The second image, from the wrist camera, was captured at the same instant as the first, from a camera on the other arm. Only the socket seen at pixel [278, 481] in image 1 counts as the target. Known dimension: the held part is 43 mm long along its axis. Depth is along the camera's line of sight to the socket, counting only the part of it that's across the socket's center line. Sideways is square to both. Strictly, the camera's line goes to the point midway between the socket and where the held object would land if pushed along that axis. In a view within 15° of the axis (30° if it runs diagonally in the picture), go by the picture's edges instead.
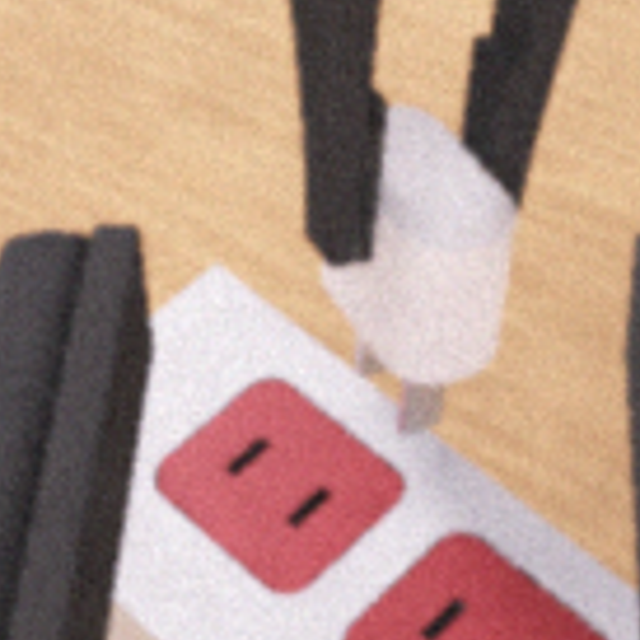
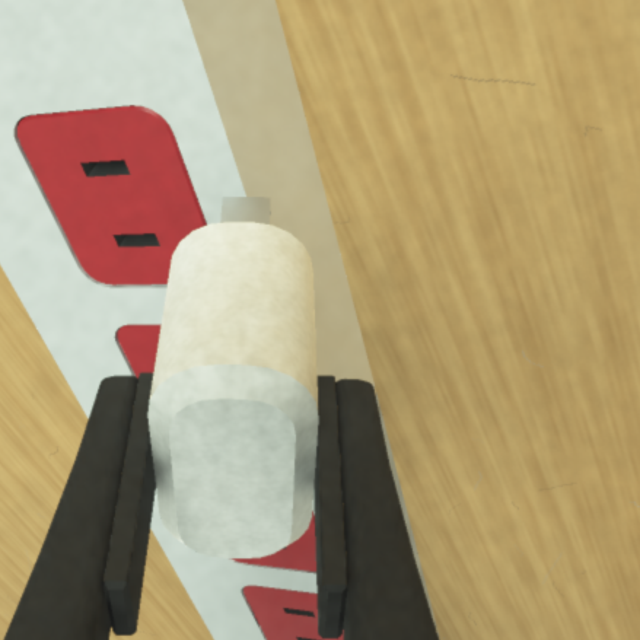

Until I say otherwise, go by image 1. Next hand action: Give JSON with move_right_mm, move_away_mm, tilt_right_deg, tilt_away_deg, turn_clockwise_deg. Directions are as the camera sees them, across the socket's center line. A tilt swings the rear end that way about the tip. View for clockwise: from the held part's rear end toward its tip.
{"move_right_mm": -19.0, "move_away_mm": -6.2, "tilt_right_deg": -14, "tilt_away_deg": -8, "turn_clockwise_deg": -15}
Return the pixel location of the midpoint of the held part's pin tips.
[396, 400]
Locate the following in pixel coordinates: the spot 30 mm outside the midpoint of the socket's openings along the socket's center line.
[240, 358]
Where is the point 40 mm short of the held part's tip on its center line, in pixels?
[422, 181]
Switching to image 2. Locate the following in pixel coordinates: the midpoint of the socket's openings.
[121, 205]
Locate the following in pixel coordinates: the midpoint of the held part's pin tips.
[247, 238]
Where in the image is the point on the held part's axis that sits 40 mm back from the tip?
[234, 463]
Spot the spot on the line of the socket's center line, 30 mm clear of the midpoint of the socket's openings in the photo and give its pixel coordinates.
[24, 350]
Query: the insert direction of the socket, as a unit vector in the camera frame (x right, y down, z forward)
[0.28, -0.68, 0.68]
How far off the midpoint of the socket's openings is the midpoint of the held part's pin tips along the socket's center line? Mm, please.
2.7 mm
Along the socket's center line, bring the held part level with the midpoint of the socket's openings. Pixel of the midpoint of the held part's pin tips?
[252, 226]
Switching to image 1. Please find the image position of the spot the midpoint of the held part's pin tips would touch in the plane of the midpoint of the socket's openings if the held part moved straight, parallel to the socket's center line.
[398, 410]
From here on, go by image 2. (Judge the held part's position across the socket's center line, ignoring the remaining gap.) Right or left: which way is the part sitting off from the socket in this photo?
right
